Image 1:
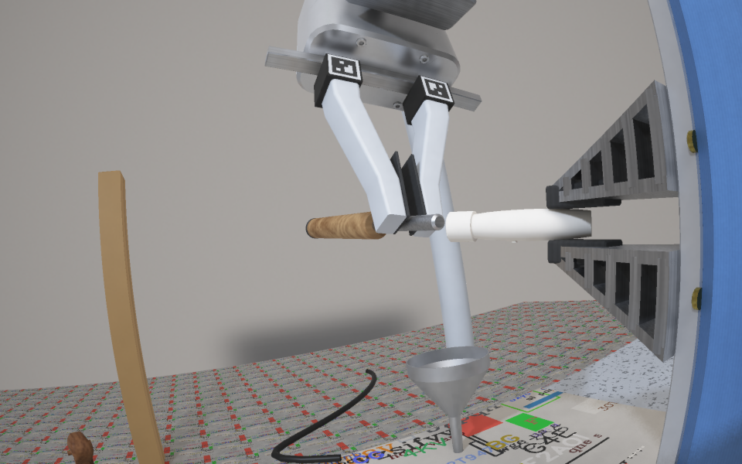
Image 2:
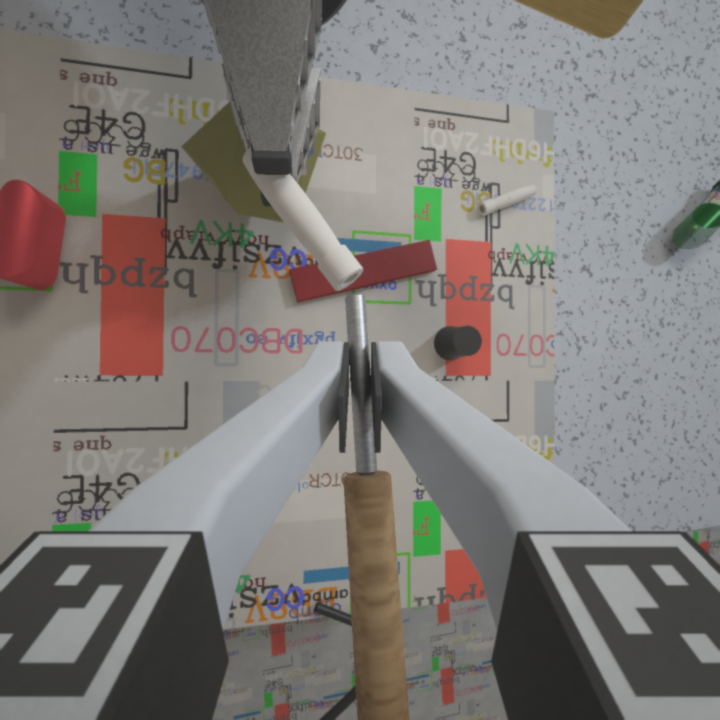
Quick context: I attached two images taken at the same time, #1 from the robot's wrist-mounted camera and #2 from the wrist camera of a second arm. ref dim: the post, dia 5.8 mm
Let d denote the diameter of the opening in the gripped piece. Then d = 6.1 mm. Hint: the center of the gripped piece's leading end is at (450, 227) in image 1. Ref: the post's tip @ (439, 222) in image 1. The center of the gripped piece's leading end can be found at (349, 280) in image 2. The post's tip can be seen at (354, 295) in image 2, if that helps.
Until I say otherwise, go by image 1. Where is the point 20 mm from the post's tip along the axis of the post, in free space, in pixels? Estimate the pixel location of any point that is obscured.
(476, 220)

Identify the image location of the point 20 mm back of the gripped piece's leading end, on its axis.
(508, 225)

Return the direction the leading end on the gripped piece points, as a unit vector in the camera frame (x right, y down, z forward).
[-0.86, 0.02, 0.52]

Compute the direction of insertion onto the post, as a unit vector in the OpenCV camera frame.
[-0.43, 0.02, 0.90]

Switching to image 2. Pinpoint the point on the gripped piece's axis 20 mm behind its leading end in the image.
(308, 226)

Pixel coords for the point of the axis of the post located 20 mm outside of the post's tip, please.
(350, 228)

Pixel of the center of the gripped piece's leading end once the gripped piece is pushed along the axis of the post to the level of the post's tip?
(350, 297)

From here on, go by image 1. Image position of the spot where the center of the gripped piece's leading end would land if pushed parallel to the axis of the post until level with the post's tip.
(442, 227)

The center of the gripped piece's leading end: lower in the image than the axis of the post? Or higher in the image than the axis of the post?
Lower

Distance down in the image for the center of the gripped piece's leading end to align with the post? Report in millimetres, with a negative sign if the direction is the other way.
-1.8

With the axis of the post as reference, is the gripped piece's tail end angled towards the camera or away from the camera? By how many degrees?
33.4° away

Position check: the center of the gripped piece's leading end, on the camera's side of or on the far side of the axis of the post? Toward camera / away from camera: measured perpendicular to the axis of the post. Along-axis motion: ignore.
Far side

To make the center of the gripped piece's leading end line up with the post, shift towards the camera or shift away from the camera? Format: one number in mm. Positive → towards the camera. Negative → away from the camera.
1.0
